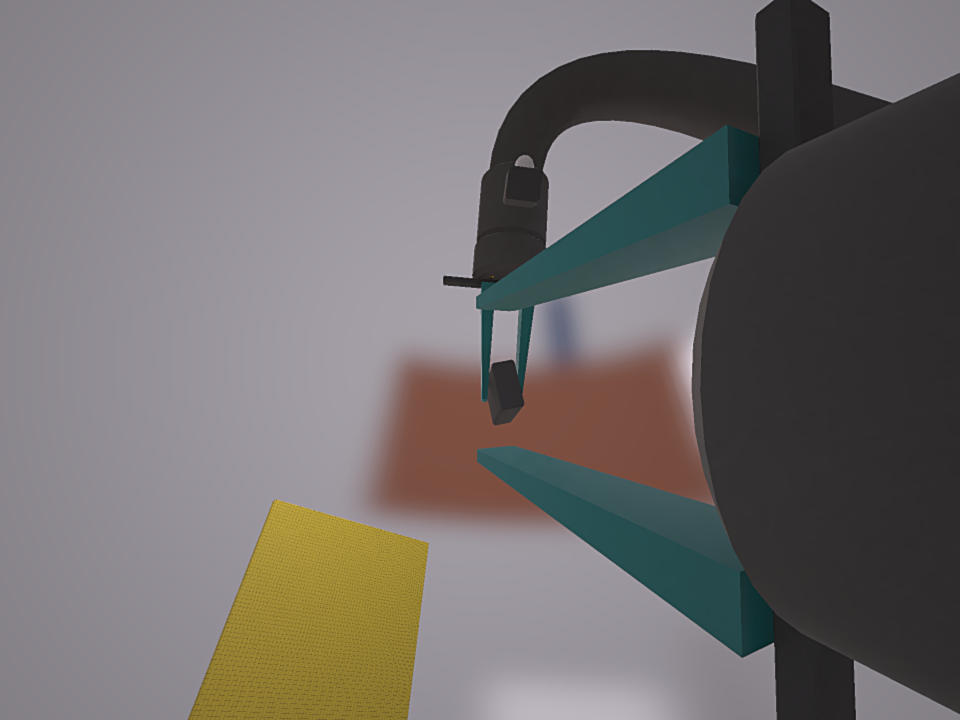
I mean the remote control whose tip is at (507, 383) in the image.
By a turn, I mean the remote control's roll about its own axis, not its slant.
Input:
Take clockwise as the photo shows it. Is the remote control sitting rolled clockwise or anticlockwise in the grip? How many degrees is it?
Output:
anticlockwise, 16 degrees
